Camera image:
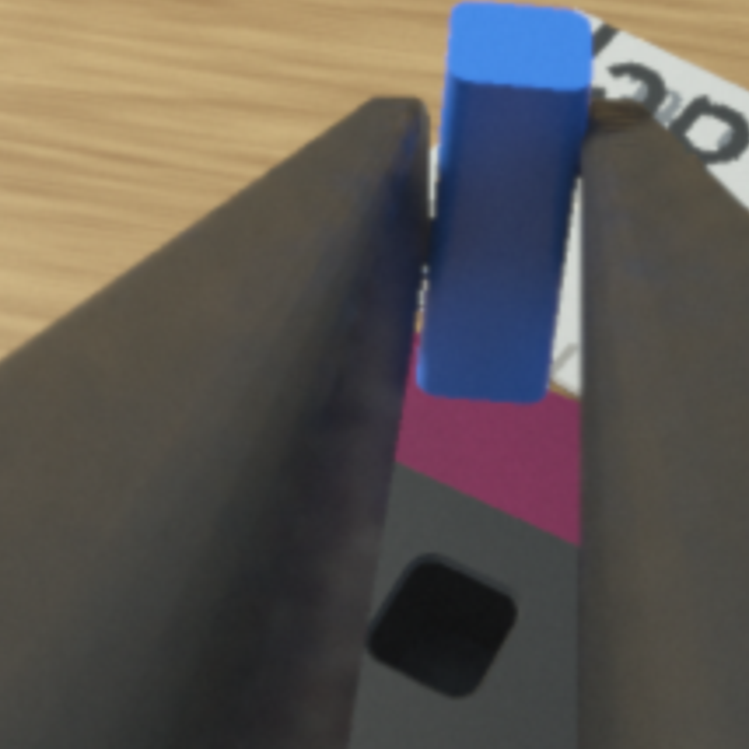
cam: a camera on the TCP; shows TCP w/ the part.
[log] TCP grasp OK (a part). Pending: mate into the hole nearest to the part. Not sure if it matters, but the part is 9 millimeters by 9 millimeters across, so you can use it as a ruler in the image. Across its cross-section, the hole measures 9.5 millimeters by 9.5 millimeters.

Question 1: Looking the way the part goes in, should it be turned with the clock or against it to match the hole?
With it

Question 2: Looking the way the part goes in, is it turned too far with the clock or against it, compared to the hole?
Against it

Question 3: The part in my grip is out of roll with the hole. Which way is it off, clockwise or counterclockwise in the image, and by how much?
Counterclockwise, by 26°.

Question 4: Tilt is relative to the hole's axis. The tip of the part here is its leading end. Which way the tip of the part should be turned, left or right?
It should be turned to the right.

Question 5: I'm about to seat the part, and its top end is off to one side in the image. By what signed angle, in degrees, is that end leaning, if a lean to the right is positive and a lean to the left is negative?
6°

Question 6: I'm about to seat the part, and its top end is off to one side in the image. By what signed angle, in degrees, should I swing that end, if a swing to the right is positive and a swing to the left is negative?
-6°

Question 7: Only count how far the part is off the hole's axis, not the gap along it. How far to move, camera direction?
2.5 mm toward the camera.

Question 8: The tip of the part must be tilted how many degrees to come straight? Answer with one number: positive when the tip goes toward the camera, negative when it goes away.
-10°

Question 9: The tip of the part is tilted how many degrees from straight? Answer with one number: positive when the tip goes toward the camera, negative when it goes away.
+10°

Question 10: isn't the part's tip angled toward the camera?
yes

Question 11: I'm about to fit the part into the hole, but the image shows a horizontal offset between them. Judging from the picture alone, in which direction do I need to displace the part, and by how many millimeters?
Left, 3.3 mm.
